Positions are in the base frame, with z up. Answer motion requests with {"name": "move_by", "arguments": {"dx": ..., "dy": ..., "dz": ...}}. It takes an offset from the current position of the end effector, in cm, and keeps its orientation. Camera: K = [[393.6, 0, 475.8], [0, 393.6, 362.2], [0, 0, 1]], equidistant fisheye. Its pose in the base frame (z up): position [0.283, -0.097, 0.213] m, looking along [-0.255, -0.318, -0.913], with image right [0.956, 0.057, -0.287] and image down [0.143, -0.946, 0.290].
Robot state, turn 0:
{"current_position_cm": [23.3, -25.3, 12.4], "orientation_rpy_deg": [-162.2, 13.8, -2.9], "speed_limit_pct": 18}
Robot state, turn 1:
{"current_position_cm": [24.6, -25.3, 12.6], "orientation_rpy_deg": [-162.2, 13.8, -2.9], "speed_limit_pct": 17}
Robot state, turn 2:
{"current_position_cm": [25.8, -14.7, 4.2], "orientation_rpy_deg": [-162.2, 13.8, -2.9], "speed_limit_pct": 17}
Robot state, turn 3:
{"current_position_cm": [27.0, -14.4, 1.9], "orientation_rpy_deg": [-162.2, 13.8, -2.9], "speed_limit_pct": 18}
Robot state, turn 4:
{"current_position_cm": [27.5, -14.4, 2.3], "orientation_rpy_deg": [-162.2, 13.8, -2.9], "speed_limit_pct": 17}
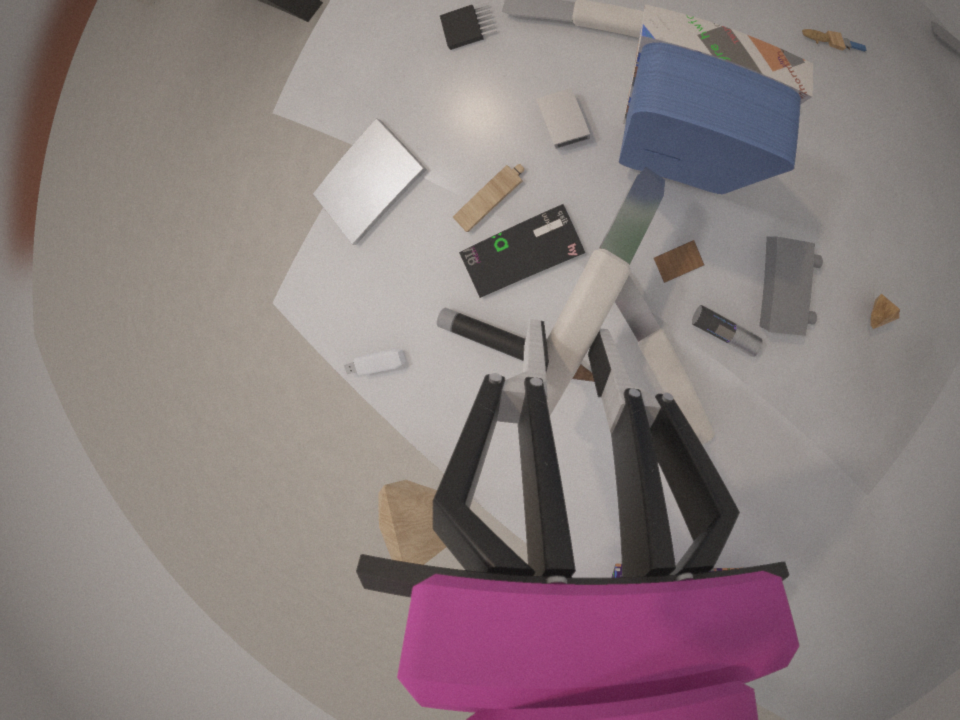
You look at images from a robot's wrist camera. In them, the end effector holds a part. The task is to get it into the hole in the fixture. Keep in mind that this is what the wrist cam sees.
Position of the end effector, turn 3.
[27.0, -14.4, 1.9]
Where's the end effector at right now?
[27.5, -14.4, 2.3]
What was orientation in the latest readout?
[-162.2, 13.8, -2.9]
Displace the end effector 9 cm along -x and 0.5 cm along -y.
{"name": "move_by", "arguments": {"dx": -9.0, "dy": -0.5, "dz": 0.0}}
